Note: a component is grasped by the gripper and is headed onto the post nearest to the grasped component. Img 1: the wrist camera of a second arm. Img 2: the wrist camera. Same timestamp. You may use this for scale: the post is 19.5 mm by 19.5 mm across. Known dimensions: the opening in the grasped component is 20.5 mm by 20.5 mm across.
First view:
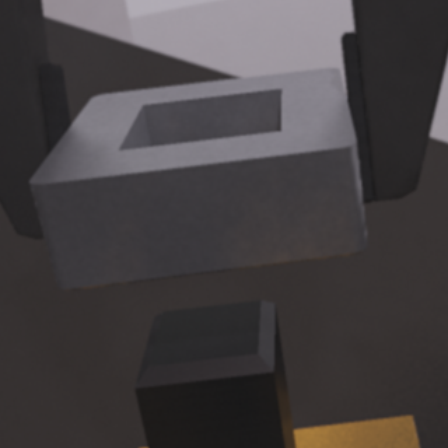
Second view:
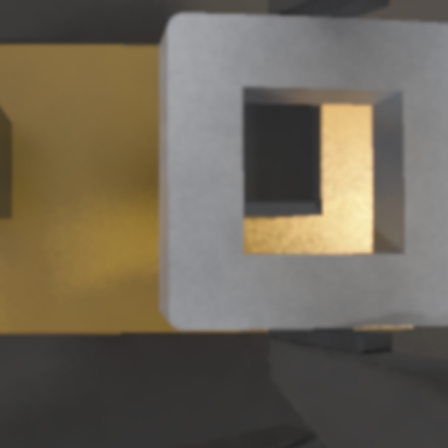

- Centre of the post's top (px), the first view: (207, 331)
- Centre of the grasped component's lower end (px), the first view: (223, 211)
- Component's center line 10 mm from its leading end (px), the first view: (211, 145)
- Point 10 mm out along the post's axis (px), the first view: (197, 272)
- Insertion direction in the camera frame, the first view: [0.09, 0.92, 0.39]
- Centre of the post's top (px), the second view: (264, 152)
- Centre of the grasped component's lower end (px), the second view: (300, 178)
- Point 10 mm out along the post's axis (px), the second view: (276, 147)
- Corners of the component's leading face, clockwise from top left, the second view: (158, 36), (429, 45), (433, 316), (159, 320)
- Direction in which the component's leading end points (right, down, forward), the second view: [-0.06, 0.01, 1.00]
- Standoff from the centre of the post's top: 18.4 mm
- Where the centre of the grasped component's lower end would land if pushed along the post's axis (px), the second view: (275, 184)
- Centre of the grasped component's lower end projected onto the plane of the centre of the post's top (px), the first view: (241, 321)
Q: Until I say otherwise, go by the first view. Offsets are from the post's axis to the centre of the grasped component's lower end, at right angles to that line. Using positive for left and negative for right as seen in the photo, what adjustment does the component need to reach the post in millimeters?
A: +5.1 mm
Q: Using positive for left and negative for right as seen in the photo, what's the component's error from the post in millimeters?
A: -5.1 mm
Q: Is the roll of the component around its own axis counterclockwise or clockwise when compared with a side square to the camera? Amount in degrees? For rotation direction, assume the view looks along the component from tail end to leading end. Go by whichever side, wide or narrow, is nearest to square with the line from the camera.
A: Clockwise, 8°
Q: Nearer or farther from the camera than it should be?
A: farther
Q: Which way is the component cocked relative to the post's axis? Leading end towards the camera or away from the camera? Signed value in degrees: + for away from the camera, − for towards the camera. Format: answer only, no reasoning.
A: 0
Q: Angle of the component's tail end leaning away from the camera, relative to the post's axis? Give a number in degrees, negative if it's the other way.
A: 0
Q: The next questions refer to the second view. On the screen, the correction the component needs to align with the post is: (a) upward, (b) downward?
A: (a) upward
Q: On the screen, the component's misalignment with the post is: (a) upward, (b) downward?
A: (b) downward
